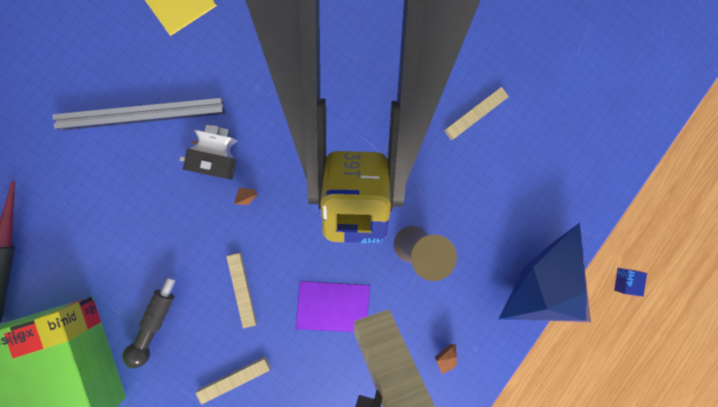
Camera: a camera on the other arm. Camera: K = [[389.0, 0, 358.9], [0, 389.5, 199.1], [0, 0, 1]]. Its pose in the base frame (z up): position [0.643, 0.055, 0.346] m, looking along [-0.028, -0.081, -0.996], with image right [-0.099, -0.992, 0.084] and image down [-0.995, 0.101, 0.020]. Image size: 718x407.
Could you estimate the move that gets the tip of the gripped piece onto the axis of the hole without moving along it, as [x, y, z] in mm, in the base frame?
[3.4, 5.2, 2.2]
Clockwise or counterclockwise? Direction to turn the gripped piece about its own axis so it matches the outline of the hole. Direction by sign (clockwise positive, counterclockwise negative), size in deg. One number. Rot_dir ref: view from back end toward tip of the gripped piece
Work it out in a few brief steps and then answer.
Across its tip, its midline runs from [354, 326] to [388, 315]
Matched to the hole, that would run from [354, 326] to [388, 315]
So it's rolled about 0°
Answer: 0
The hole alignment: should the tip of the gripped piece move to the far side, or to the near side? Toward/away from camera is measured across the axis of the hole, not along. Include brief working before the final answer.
Tip at [371, 320], hole at [353, 223]
Gap along the axis ≈ 30.3 mm
Pushed straight in, it lands at [370, 231]
Its miss has a component of 8.1 px to the far side
Scale that way ≈ 2.09 px/mm
Offset = 8.1 / 2.09 = 3.9 mm
Answer: Near side
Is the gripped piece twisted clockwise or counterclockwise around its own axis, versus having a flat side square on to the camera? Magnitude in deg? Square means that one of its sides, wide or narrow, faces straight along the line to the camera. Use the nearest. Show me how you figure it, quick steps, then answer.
Across its tip, its midline runs from [354, 326] to [388, 315]
Square to the camera, that would run from [354, 328] to [388, 313]
So it's rolled about 13° clockwise
Answer: 13 degrees clockwise
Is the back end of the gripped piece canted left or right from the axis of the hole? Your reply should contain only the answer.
Right
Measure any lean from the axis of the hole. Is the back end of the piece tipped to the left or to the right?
right
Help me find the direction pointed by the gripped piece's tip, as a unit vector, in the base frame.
[0.69, 0.23, -0.69]
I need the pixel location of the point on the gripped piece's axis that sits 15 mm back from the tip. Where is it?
[395, 376]
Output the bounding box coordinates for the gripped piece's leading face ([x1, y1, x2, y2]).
[353, 309, 389, 332]
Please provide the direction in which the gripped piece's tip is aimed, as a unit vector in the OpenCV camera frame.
[-0.36, -0.68, 0.65]
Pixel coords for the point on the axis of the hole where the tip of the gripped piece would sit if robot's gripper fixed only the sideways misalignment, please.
[350, 313]
